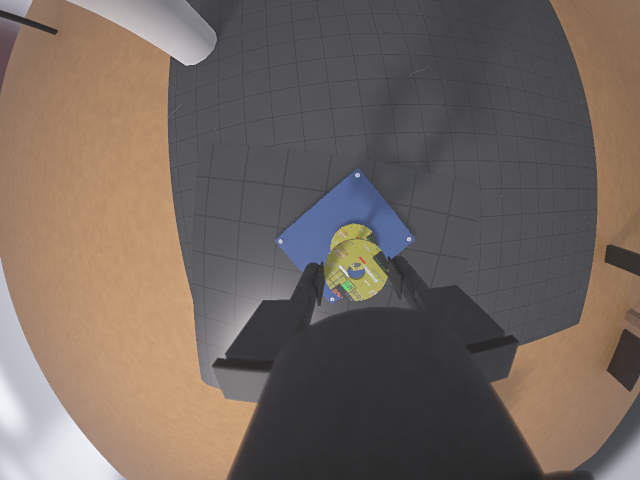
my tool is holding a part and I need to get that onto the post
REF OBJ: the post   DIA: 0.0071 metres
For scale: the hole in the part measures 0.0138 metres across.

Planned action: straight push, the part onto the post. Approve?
Yes. It's lined up and straight, so slide it straight on.
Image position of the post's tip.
[357, 263]
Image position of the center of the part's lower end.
[356, 269]
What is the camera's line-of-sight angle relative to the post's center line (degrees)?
17.0°
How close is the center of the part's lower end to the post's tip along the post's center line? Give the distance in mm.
Hard to tell from this far: probably 2 to 24 mm. A closer look would help.
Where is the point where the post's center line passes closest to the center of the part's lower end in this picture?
[357, 267]
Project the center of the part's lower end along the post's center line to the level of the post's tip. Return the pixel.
[355, 265]
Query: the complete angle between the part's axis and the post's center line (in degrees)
0.1°
